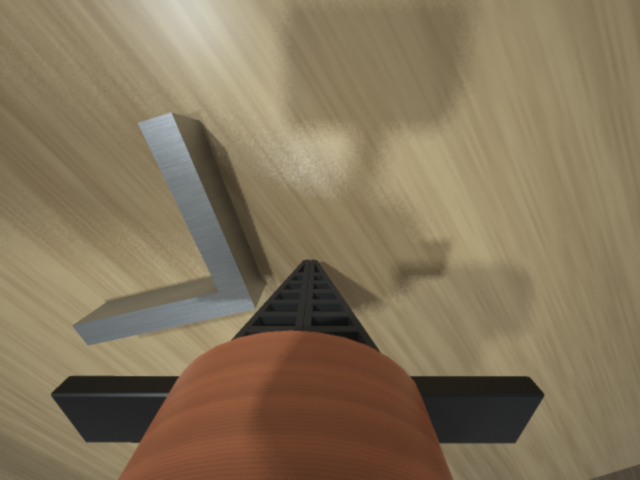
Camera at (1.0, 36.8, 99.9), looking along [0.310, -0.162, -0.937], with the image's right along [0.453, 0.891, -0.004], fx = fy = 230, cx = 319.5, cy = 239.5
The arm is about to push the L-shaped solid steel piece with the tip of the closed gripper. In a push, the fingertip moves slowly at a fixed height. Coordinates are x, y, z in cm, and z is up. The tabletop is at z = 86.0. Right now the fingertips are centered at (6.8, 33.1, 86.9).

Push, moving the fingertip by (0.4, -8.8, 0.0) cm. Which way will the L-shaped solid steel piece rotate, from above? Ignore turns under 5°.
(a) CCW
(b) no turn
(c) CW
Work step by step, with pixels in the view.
The push goes from (310, 268) to (202, 323).
In the view, it goes mostly left.
The center of mass is at (188, 266). Projected to the push's height, it's at (191, 263).
The push's line passes below the center of mass.
Pushing left, below the center of mass, turns it clockwise.
Answer: c

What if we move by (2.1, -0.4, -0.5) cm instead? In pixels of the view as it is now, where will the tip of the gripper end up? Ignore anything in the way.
(319, 291)
